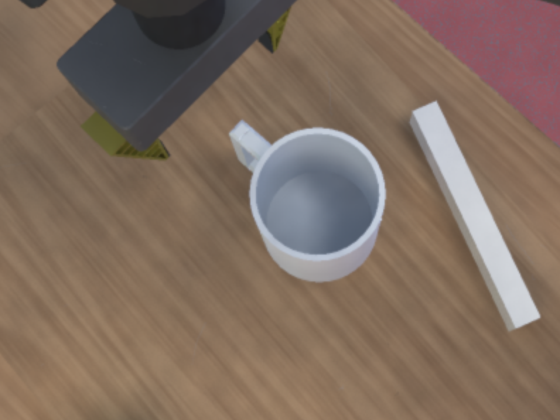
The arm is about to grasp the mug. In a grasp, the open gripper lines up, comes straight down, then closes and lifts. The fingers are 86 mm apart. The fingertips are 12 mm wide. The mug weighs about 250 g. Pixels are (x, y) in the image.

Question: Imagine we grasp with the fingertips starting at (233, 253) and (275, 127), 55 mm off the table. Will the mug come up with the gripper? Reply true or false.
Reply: true
